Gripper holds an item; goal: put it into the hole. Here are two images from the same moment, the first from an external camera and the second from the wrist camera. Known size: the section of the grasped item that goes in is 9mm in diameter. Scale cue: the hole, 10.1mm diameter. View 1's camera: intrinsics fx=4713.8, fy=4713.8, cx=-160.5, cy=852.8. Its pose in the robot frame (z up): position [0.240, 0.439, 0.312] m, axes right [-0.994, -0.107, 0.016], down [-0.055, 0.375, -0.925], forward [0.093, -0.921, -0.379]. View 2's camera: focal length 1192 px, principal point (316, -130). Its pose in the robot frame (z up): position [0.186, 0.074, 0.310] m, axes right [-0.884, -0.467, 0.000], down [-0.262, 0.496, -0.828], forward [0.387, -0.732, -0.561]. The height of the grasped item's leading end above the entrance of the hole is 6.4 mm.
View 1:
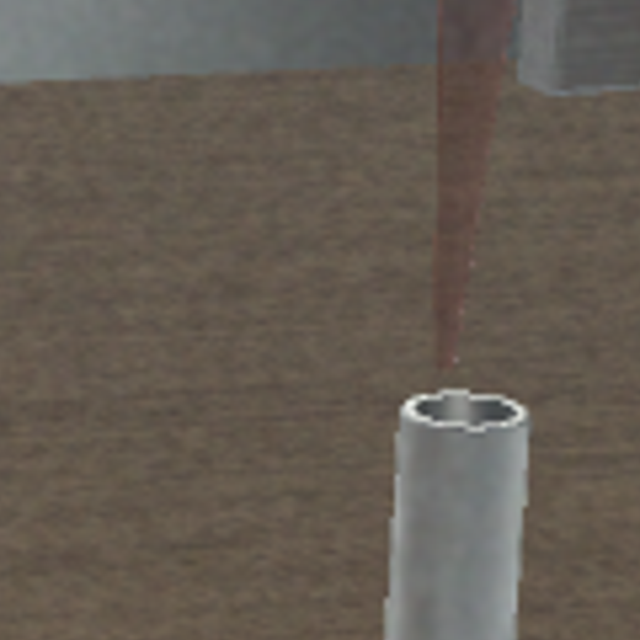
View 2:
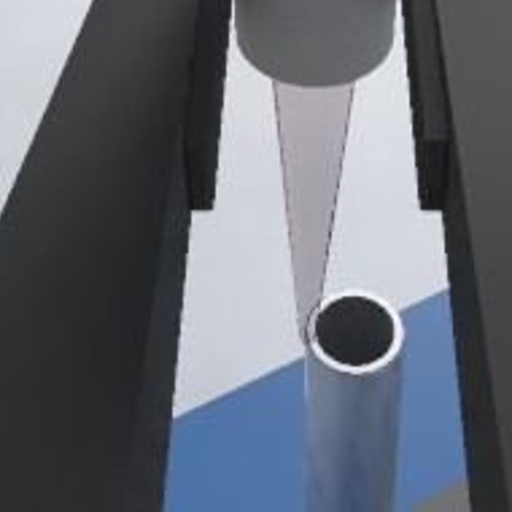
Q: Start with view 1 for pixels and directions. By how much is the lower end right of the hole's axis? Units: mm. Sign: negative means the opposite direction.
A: -2.3
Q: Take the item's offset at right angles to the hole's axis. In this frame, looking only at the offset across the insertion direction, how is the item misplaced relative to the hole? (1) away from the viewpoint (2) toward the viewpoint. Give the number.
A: 2
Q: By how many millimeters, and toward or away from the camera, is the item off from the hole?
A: 7.9 mm toward the camera.
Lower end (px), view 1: (444, 368)
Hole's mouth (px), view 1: (465, 410)
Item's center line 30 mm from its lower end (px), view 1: (471, 60)
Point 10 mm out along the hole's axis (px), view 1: (472, 311)
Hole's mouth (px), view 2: (355, 329)
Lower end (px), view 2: (307, 339)
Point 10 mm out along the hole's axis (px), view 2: (356, 279)
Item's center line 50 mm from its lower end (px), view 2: (314, 24)
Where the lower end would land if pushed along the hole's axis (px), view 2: (307, 371)
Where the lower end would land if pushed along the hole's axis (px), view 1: (439, 432)
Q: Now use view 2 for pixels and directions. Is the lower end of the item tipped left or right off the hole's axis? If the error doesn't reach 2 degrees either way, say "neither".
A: neither
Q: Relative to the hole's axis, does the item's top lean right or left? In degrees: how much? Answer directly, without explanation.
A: Right, 1 degree
